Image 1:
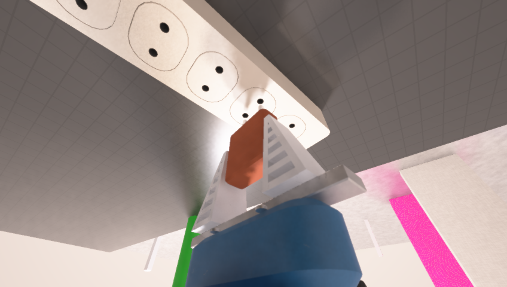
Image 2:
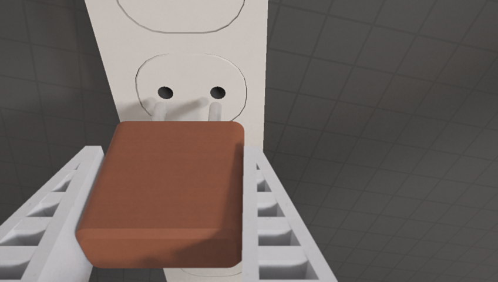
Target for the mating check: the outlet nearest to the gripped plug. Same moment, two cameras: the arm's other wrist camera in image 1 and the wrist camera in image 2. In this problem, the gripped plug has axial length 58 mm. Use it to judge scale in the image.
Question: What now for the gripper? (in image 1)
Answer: It's lined up and straight, so push it straight in.
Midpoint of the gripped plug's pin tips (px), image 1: [252, 114]
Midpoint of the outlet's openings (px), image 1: [252, 108]
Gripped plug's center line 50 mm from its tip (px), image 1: [252, 164]
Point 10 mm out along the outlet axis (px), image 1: [252, 116]
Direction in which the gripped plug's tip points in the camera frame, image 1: [0.00, -0.72, 0.69]
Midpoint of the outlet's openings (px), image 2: [191, 92]
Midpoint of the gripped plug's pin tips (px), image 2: [188, 105]
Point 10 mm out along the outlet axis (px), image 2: [188, 110]
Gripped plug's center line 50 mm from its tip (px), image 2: [166, 226]
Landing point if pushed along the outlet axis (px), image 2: [191, 92]
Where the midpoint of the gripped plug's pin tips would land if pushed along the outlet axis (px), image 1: [252, 108]
